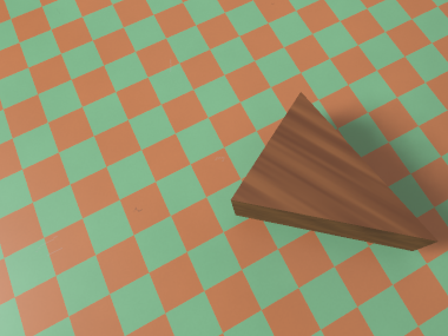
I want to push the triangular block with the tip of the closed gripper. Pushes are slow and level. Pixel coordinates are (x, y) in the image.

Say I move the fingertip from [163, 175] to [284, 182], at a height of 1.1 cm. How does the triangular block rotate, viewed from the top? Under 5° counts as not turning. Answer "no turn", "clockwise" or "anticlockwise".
no turn
